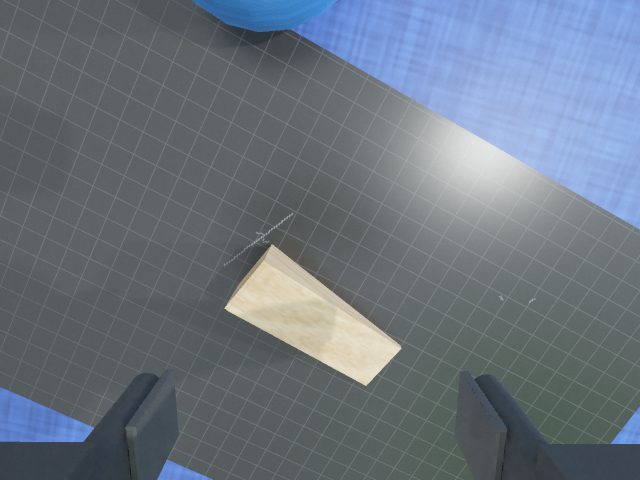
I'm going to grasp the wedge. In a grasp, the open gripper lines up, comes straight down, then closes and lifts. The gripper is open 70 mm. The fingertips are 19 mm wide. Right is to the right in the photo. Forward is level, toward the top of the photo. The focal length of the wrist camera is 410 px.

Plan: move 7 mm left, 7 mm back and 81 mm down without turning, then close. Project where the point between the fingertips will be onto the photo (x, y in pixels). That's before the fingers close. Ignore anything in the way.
[302, 306]

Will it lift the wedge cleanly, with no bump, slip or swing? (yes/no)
yes
